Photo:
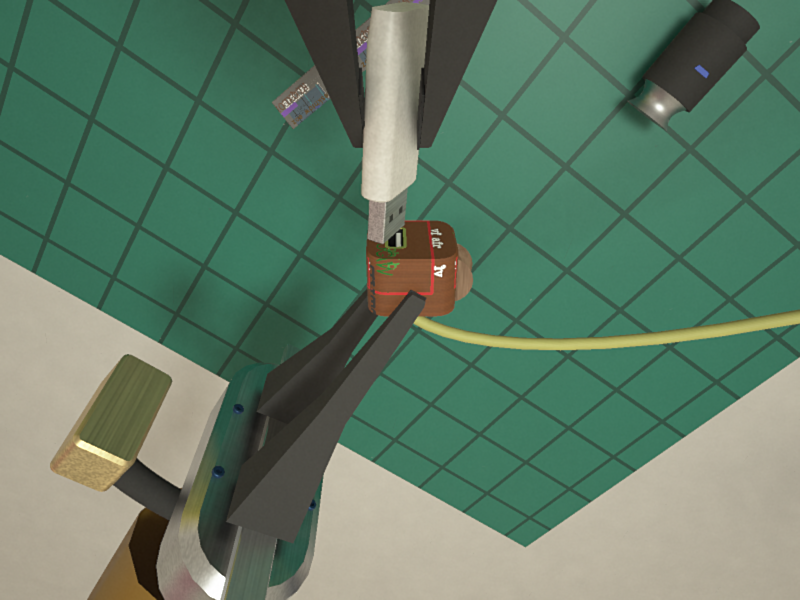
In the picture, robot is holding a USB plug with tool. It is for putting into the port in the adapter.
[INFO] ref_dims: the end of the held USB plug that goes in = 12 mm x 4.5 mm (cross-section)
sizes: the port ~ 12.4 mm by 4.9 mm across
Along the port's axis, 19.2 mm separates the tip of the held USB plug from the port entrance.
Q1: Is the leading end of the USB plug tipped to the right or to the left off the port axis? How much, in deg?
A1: left, 4°

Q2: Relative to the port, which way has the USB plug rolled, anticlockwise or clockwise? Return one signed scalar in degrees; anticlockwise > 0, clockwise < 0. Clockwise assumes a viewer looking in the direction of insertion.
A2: -27

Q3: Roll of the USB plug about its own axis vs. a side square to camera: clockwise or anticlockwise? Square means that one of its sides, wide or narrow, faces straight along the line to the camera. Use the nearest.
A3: clockwise

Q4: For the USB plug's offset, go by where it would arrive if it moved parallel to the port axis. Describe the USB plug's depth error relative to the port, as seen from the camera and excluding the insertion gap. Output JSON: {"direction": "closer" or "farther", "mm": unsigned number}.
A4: {"direction": "closer", "mm": 33.3}

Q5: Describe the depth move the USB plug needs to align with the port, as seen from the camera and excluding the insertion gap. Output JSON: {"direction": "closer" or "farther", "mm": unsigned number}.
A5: {"direction": "farther", "mm": 33.3}

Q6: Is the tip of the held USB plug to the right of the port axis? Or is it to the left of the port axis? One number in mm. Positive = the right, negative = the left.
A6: -2.6

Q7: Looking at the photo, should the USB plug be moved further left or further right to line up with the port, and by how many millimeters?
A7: Further right, 2.6 mm

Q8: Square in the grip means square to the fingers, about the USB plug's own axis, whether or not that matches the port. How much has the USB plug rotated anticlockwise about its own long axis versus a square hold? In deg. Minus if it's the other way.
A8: -27

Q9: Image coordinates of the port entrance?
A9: (395, 237)

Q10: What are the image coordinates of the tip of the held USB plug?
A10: (386, 232)

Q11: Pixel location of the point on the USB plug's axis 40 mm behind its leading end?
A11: (398, 61)

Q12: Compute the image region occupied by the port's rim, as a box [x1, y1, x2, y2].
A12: [388, 228, 403, 246]

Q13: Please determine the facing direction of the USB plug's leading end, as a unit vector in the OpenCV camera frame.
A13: [-0.08, 0.81, 0.59]

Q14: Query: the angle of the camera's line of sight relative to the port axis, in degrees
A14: 62°

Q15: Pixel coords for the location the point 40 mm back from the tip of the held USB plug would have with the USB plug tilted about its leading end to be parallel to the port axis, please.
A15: (384, 59)

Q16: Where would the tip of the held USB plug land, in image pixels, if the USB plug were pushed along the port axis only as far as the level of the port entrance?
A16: (387, 295)

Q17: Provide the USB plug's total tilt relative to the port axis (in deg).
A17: 4°
